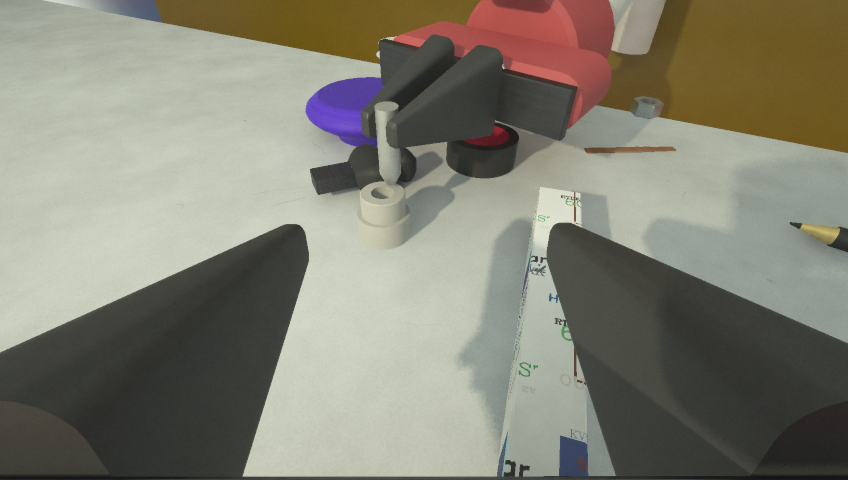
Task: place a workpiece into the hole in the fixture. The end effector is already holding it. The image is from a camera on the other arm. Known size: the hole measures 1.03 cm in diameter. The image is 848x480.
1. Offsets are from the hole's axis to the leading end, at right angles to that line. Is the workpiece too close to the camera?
No.
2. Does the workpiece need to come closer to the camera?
Yes.
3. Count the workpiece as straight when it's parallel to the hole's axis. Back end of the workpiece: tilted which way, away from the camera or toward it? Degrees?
Toward the camera, 3°
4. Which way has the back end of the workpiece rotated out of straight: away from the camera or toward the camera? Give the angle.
Toward the camera, 3°
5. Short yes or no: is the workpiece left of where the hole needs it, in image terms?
No
